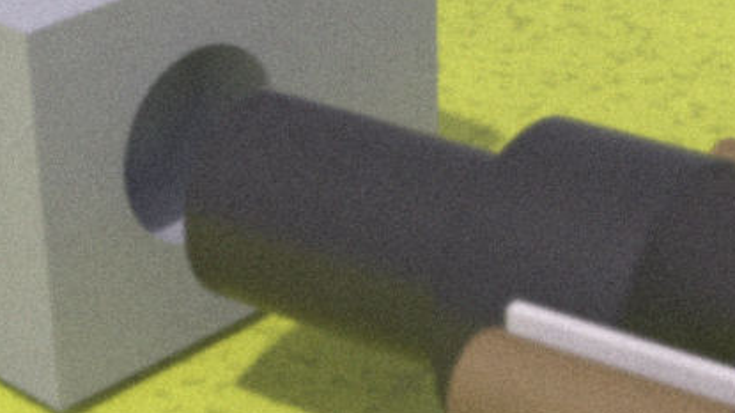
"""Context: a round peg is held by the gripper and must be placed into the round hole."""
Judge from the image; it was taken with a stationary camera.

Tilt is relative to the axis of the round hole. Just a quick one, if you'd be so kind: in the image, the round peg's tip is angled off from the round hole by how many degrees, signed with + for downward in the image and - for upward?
+5°

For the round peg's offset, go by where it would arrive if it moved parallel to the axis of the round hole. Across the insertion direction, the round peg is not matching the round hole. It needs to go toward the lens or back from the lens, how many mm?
Back from the lens, 2 mm.

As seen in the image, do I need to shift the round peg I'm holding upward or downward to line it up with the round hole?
upward

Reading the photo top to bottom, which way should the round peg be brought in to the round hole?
Toward the top

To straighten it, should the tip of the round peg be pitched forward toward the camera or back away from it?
The tip should be pitched back away from the camera.
